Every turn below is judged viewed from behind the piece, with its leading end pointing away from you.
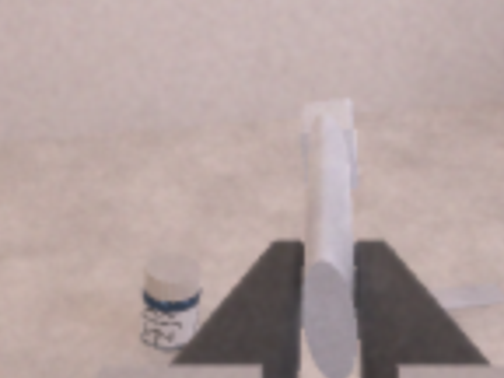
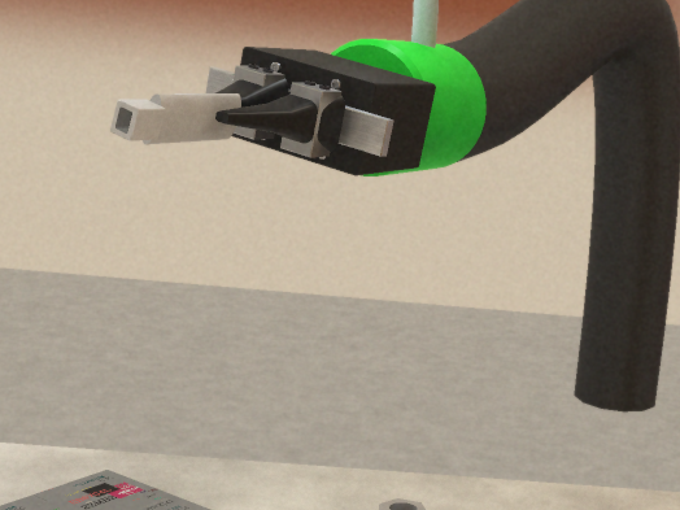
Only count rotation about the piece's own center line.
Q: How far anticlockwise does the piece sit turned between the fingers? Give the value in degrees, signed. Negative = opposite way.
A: +7
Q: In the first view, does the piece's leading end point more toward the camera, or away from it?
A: Away
